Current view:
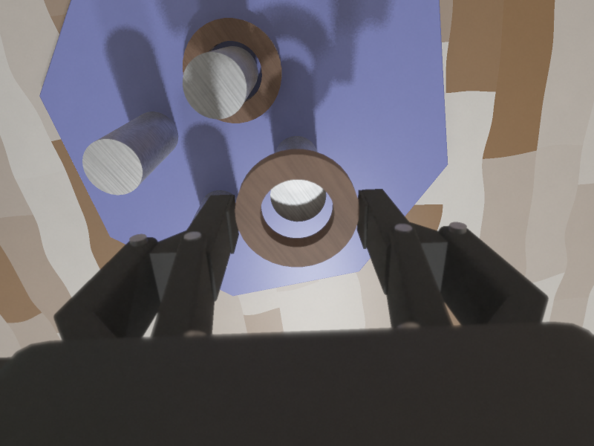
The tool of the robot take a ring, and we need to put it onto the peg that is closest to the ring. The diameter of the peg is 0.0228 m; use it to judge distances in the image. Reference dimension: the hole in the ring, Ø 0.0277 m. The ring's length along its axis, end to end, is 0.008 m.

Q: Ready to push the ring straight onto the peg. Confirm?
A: Yes. It's lined up and straight, so slide it straight on.
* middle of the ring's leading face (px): [296, 206]
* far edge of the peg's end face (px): [299, 221]
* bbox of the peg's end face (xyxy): [270, 169, 326, 221]
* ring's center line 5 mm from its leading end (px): [297, 212]
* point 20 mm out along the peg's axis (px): [299, 217]
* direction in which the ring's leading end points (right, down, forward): [-0.02, -0.45, 0.90]
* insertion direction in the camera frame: [-0.02, -0.45, 0.90]
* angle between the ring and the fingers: 1°
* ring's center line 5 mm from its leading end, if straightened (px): [297, 212]
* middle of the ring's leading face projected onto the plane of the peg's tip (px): [296, 198]
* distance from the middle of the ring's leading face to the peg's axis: 0.9 mm
